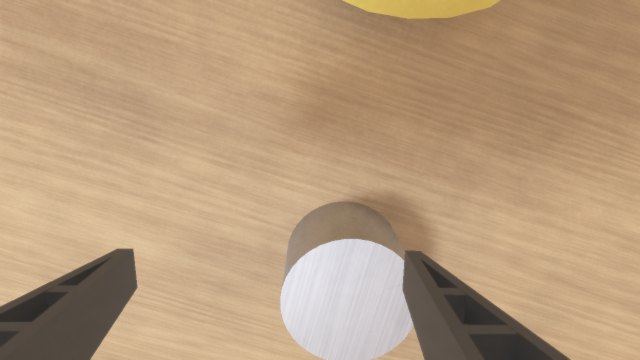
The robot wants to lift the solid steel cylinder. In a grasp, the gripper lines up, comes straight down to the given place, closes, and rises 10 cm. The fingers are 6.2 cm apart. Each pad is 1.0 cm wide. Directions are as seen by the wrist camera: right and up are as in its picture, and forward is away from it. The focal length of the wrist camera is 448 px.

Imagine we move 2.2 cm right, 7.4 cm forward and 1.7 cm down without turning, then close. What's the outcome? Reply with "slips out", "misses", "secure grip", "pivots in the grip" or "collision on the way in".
secure grip

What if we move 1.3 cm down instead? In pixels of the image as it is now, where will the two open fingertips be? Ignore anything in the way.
(135, 326) and (403, 327)

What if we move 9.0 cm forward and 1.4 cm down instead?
(221, 259) and (364, 260)

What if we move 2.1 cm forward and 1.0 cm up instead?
(167, 216) and (389, 218)

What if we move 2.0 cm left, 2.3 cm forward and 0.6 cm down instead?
(99, 271) and (318, 273)

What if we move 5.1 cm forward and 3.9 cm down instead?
(196, 352) and (376, 353)

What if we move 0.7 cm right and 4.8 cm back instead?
(32, 344) and (529, 347)

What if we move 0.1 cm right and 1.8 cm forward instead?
(167, 253) and (395, 255)

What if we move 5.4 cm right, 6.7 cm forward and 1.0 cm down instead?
(349, 258) and (511, 260)
